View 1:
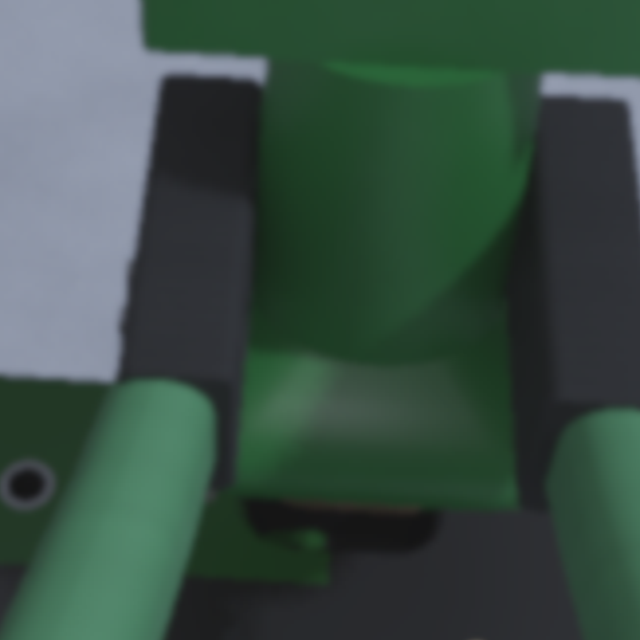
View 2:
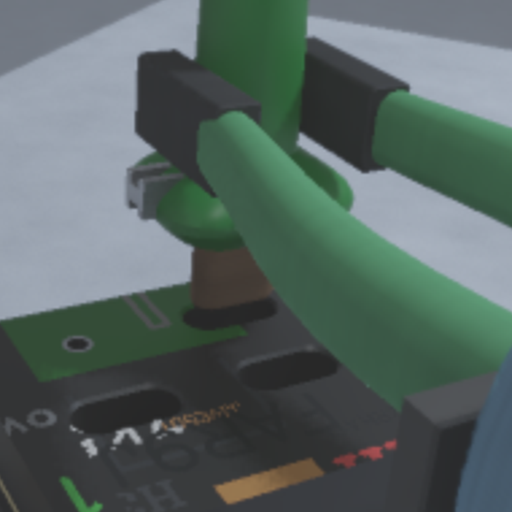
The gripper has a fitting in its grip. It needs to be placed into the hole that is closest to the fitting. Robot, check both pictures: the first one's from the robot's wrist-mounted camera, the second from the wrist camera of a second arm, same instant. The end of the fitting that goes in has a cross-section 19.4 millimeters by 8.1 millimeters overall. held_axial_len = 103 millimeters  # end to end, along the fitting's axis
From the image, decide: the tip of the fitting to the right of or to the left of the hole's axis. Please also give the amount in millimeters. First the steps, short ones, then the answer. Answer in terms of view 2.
Tip at x=231, y=295, hole at x=229, y=310
Gap along the axis ≈ 2.6 mm
Pushed straight in, it lands at x=230, y=306
Its miss has a component of 0.2 px right
Scale that way ≈ 4.64 px/mm
Offset = 0.2 / 4.64 = 0.0 mm
Final answer: 0.0 mm

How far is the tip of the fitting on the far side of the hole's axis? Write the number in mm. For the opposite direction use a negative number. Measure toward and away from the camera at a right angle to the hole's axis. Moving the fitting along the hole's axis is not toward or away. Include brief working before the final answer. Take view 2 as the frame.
View 2: tip at x=231, y=295, hole at x=229, y=310
View 1: tip at x=352, y=479, hole at x=340, y=505
Let g be the gap along the axis, d the offset away from view 2's camera, and s the offset to the right in view 2
s ≈ 0.0 mm
In view 2 it looks 3.3 mm out along the axis: 0.87 g + 0.5 d = 3.3
In view 1 it looks 2.9 mm out along the axis: 0.51 g + 0.77 d - 0.39 s = 2.9
Solving: g = 2.6 mm, d = 2.0 mm
Final answer: +2.0

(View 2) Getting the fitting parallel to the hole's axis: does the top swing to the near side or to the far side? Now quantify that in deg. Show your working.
Tip at x=231, y=295
50 mm back along its center line: x=249, y=70
If it were straight, that would be at x=249, y=70
The difference has a component of 0.0 px to the near side
At about 1.58 px/mm, that's 0.0 / 1.58 = 0.0 mm
Its top leans asin(0.0 / 50) = 0° that way
Final answer: 0°
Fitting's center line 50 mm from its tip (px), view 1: x=390, y=172
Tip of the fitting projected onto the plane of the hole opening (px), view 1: x=351, y=491
